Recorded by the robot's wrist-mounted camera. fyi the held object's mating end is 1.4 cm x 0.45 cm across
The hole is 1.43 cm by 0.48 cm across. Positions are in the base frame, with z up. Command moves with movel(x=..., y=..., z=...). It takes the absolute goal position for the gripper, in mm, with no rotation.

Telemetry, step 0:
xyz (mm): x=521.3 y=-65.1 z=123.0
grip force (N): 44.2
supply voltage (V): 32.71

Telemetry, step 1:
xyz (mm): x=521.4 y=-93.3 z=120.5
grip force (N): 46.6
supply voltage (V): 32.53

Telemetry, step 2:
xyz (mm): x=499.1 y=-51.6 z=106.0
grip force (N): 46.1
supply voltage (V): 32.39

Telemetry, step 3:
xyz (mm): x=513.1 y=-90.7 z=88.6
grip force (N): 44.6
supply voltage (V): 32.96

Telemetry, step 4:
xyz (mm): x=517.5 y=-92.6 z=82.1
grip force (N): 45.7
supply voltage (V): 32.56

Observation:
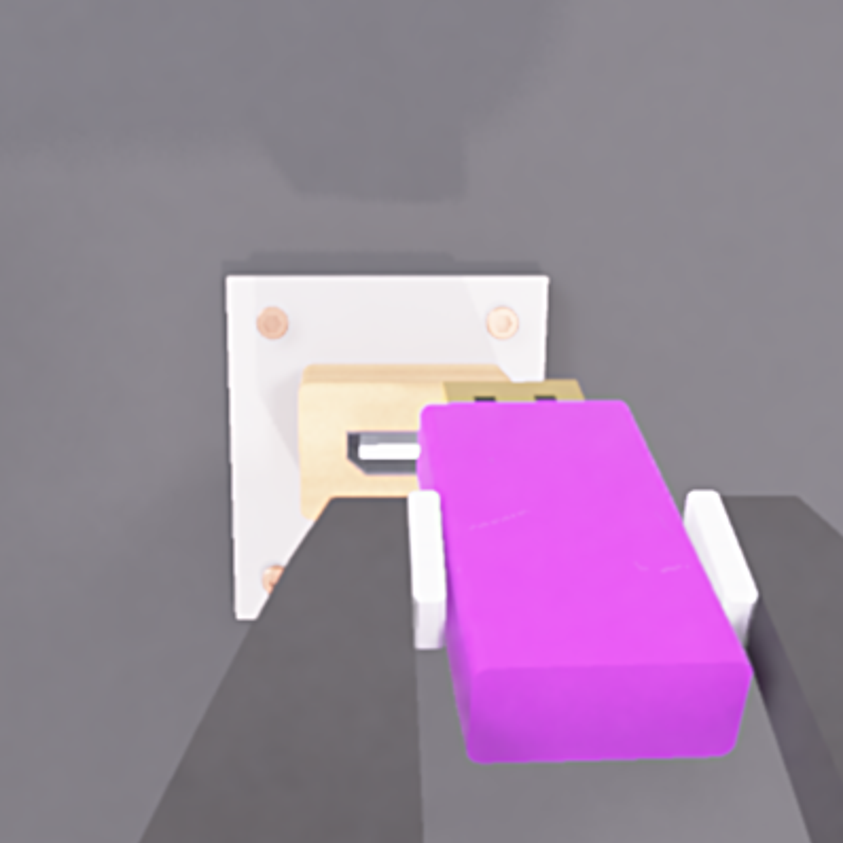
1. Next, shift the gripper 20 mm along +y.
movel(x=517.5, y=-72.6, z=82.1)
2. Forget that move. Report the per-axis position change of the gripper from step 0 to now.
x=-3.8 y=-27.5 z=-40.9
